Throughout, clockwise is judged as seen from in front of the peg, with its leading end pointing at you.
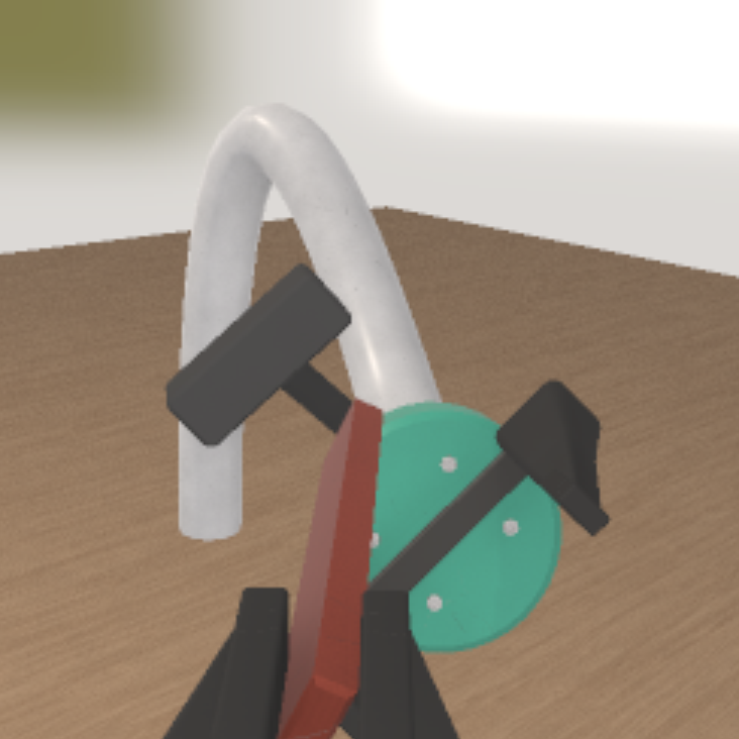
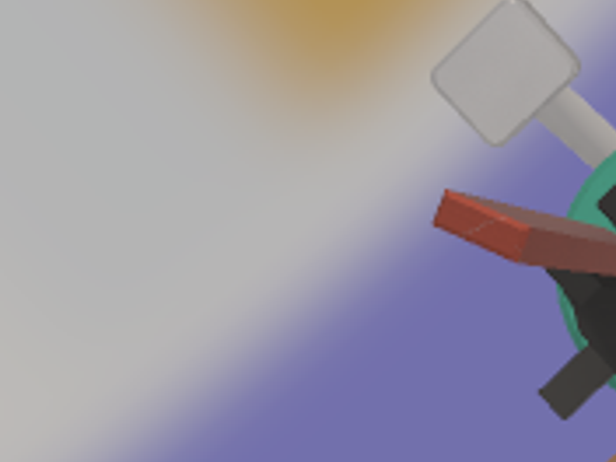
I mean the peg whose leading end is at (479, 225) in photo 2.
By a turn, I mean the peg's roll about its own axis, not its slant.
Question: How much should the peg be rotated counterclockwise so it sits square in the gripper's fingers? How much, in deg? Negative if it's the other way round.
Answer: -23
